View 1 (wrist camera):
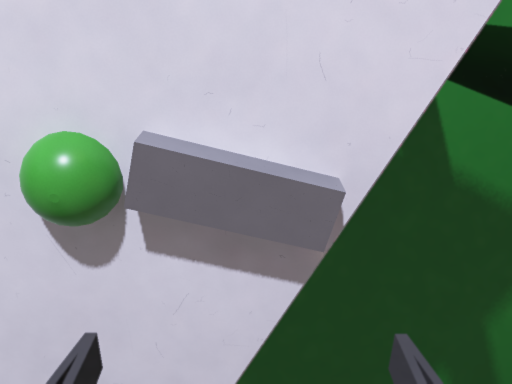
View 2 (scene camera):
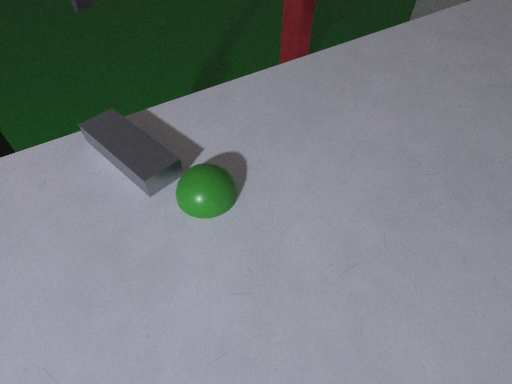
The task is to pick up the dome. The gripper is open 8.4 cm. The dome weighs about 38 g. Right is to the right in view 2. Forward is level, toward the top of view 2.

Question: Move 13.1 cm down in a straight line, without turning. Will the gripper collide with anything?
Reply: No
